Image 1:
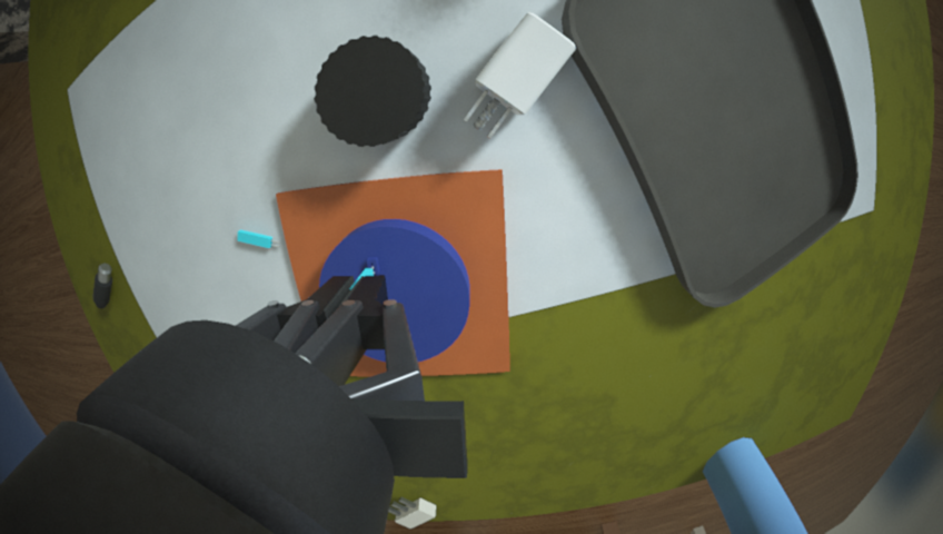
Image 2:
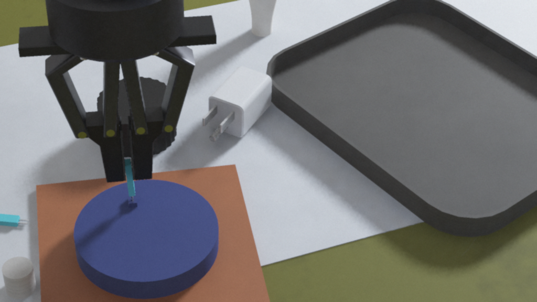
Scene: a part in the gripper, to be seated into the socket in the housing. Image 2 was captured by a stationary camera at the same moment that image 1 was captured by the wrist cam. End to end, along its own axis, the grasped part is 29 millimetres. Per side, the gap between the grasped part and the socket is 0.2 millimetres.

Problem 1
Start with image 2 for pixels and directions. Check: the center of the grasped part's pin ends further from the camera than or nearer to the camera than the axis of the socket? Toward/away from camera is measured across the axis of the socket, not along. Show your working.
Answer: Image 2: leading end at (132, 200), socket at (132, 198)
Image 1: leading end at (373, 269), socket at (372, 266)
Let g be the gap along the axis, d the offset away from image 2's camera, and s the offset to the right in image 2
s ≈ 0.3 mm
In image 2 it looks -0.9 mm out along the axis: 0.73 g + 0.69 d = -0.9
In image 1 it looks 1.0 mm out along the axis: 0.46 g - 0.71 d - 0.53 s = 1.0
Solving: g = 0.2 mm, d = -1.5 mm
Answer: Nearer
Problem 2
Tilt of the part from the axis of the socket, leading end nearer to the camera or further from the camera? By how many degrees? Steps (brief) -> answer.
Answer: If it were straight, the part would be seen about 47° from end-on
It's seen about 48° from end-on
Its rear end leans 48 - 47 = 1° further from the camera, so its leading end points nearer to the camera
Answer: 1 degree nearer
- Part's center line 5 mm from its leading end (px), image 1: (370, 273)
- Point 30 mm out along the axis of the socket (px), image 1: (355, 294)
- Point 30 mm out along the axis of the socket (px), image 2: (129, 159)
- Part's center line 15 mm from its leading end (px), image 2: (130, 180)
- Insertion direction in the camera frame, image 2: [-0.03, 0.76, 0.65]
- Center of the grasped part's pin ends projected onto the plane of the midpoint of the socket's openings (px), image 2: (132, 200)
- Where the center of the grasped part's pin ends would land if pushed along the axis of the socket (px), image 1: (373, 269)
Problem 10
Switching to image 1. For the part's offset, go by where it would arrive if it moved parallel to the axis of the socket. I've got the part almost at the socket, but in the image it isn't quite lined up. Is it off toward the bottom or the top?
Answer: bottom
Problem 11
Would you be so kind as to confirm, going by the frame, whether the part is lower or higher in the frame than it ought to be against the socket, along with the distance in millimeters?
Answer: Lower, 1.5 mm
